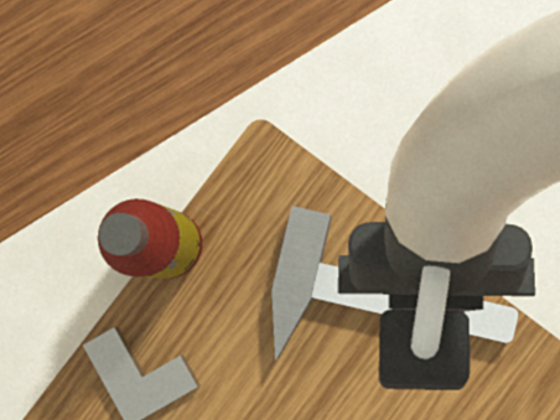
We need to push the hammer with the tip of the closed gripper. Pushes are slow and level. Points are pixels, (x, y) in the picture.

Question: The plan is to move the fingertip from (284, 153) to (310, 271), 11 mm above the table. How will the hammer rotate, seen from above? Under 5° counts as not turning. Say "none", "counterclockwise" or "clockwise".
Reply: none

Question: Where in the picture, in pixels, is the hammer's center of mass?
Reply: (307, 273)
